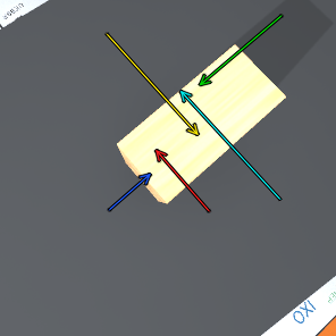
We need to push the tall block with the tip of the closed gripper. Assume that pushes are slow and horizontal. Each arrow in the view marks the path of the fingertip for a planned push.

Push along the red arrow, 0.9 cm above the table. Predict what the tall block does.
It slides, and turns clockwise by about 25° (seen from above).
